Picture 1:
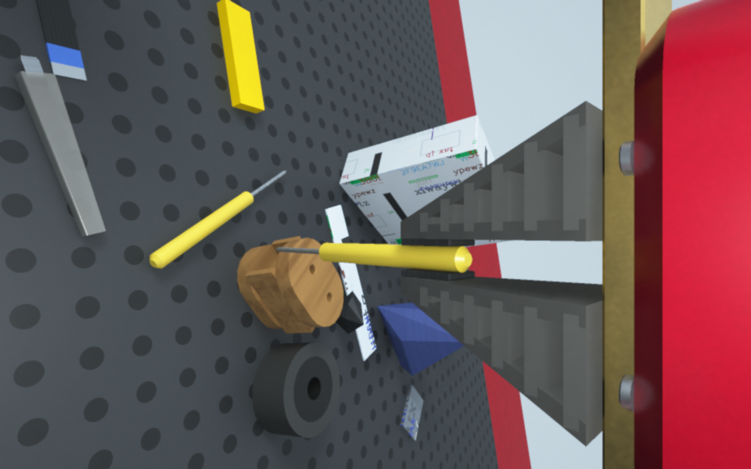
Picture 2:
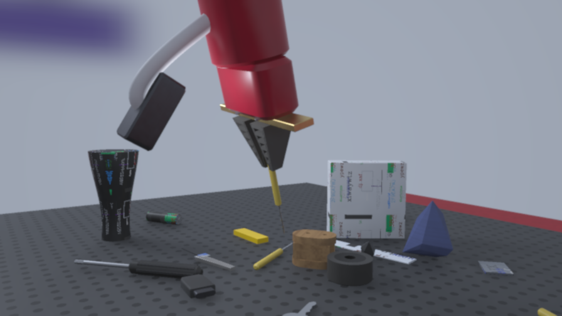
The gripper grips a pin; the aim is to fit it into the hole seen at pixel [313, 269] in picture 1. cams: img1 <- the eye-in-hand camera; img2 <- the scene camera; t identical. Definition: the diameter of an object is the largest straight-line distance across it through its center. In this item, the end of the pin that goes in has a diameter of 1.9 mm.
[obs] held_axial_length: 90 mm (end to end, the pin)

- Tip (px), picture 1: (275, 249)
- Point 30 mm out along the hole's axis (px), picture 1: (370, 261)
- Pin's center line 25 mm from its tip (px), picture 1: (311, 251)
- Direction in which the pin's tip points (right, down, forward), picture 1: [-0.68, 0.00, 0.73]
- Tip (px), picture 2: (284, 233)
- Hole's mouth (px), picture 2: (308, 232)
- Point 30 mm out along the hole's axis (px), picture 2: (308, 203)
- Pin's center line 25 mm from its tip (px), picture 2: (280, 212)
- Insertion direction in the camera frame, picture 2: [0.00, 1.00, 0.09]
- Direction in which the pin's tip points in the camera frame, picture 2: [0.17, 0.91, 0.38]
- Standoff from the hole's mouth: 0 mm
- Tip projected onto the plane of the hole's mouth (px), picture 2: (284, 234)
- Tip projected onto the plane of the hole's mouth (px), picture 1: (275, 249)
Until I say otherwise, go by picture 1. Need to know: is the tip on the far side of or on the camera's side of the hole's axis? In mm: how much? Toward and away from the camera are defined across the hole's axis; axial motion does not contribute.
22 mm to the camera's side
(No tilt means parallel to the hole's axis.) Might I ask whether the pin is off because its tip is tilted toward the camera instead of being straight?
No
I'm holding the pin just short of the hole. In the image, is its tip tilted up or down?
Up
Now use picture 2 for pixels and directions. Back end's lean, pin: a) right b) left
b
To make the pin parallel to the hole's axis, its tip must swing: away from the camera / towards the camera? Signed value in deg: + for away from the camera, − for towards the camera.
-18
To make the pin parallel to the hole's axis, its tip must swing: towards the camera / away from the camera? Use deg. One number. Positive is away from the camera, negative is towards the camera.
-18
